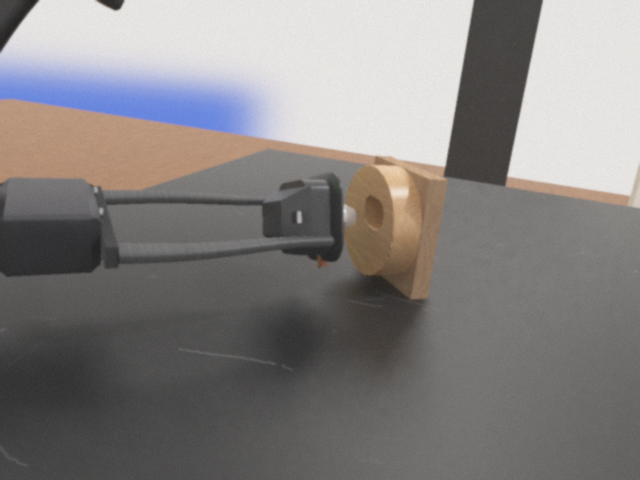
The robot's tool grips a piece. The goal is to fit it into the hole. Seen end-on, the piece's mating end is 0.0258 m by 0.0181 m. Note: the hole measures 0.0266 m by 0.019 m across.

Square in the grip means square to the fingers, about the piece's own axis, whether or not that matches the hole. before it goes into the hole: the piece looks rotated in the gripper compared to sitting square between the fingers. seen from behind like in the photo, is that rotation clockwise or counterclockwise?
counterclockwise
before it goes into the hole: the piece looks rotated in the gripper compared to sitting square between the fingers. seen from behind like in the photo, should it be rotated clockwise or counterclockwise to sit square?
clockwise
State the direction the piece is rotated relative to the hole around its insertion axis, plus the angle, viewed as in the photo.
counterclockwise, 17.9°
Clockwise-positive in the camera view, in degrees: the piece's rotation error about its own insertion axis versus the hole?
-17.9°
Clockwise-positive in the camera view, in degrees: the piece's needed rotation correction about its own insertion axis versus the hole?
17.9°
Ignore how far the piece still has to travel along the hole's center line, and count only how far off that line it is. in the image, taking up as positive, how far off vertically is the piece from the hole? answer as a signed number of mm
-3 mm
